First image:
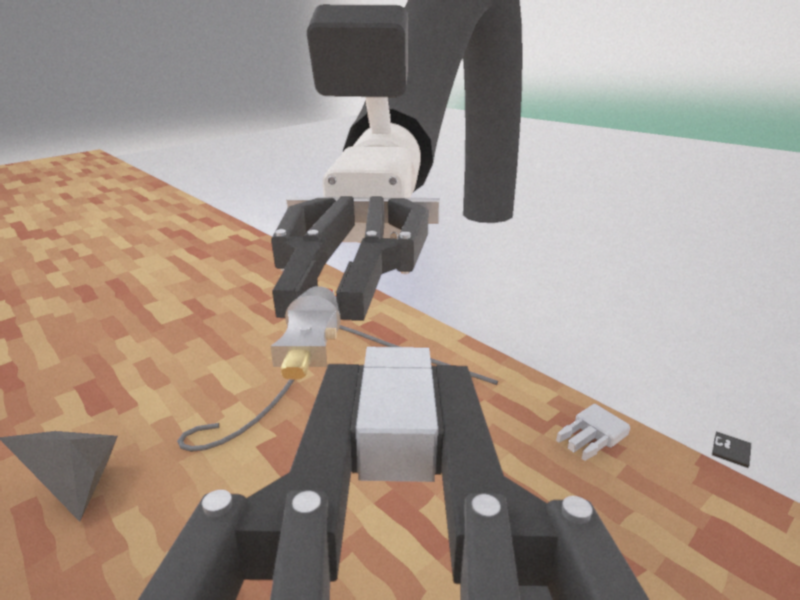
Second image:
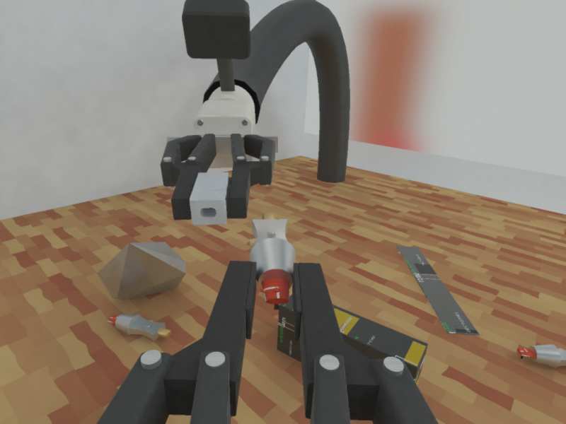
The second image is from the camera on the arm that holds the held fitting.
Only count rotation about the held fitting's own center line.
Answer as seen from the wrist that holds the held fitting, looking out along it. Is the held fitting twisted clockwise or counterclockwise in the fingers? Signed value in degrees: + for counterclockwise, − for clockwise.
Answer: -0.2

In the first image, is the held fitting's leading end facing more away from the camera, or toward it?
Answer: toward
